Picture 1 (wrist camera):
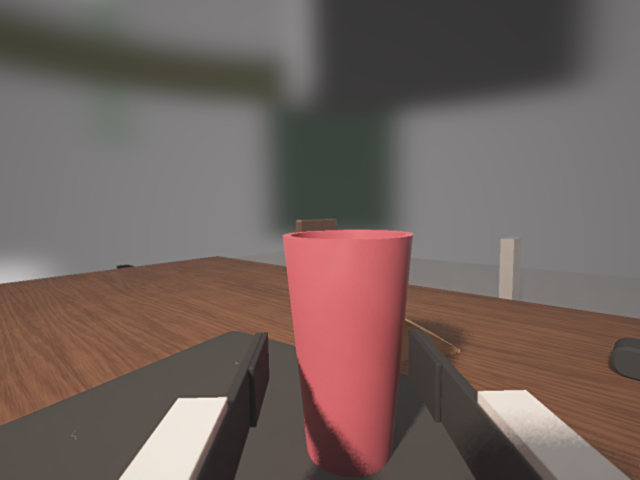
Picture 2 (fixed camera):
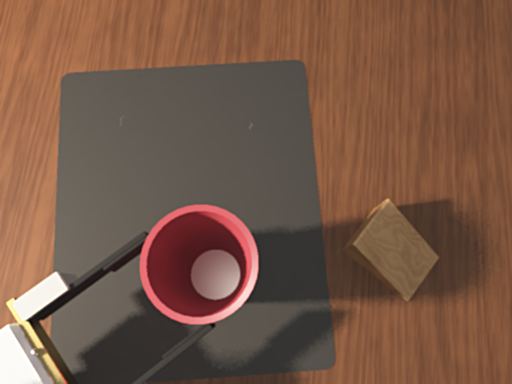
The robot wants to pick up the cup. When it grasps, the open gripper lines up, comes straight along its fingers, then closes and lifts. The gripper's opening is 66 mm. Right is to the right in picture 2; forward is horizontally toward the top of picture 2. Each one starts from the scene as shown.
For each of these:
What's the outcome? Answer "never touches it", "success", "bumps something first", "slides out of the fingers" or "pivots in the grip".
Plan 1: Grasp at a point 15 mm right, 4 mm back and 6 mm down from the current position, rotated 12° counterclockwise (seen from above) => success
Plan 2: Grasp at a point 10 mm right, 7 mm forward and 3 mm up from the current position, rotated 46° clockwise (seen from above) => success
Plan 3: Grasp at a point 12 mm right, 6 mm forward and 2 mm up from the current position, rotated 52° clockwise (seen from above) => success
